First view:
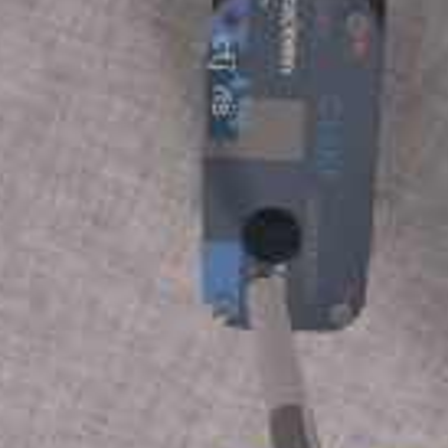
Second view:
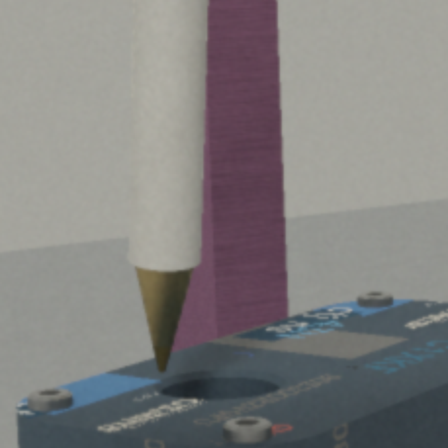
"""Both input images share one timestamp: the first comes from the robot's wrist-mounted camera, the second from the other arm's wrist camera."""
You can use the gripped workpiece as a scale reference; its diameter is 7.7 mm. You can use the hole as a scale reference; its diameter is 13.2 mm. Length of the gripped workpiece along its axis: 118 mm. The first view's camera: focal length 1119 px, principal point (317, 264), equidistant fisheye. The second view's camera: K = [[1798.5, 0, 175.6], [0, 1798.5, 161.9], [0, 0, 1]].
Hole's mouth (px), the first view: (271, 236)
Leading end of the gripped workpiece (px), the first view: (259, 270)
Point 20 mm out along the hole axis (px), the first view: (267, 267)
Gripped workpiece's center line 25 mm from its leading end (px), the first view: (269, 320)
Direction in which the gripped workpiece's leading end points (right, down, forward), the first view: [-0.13, -0.40, 0.91]
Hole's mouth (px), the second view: (219, 384)
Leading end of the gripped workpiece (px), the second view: (161, 371)
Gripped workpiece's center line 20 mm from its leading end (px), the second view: (166, 191)
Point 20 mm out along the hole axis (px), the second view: (212, 204)
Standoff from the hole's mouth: 2.6 mm
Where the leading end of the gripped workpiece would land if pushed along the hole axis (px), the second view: (162, 394)
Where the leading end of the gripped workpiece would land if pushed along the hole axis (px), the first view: (259, 266)
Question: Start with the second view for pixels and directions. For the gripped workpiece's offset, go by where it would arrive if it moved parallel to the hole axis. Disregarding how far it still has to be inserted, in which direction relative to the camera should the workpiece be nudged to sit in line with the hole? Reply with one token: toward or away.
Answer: away
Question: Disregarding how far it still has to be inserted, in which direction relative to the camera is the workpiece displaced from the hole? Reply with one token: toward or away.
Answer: toward
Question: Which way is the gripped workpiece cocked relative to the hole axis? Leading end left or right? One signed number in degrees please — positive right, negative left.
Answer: -4
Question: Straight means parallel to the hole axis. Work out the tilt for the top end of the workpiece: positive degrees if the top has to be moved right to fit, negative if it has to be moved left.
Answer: -4°
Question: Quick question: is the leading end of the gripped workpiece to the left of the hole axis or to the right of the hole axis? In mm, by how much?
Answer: 6.3 mm left
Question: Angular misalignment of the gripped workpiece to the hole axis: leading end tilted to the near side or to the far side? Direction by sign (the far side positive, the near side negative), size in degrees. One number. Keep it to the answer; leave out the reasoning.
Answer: +8
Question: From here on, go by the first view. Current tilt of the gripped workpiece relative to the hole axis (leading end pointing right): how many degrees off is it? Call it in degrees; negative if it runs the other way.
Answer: -8
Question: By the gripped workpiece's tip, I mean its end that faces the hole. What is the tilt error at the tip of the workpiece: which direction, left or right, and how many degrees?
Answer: Left, 8°
